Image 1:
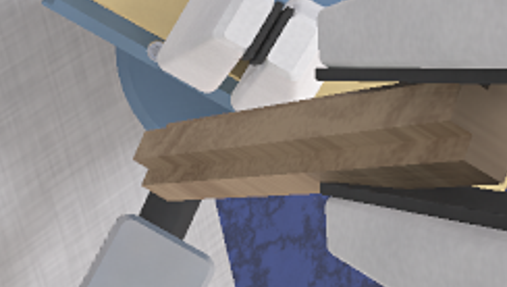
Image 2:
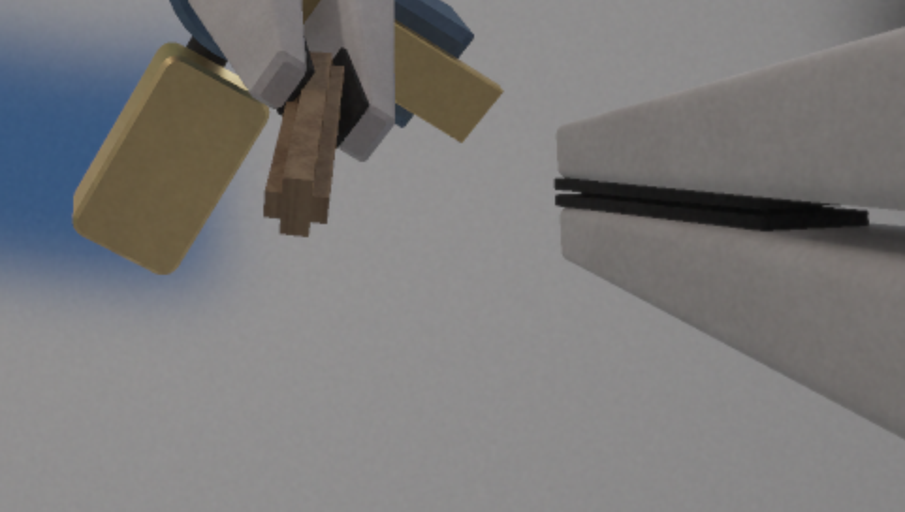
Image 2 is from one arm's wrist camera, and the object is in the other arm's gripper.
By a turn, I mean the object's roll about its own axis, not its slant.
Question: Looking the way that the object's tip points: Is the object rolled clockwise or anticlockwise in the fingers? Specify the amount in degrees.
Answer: Clockwise, 31°

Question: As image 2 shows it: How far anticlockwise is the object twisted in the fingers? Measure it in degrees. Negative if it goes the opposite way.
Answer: 31

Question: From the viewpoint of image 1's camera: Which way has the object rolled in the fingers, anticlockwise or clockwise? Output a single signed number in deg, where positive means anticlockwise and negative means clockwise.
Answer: -31

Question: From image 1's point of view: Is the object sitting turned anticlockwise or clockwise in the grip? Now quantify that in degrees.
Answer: Clockwise, 31°
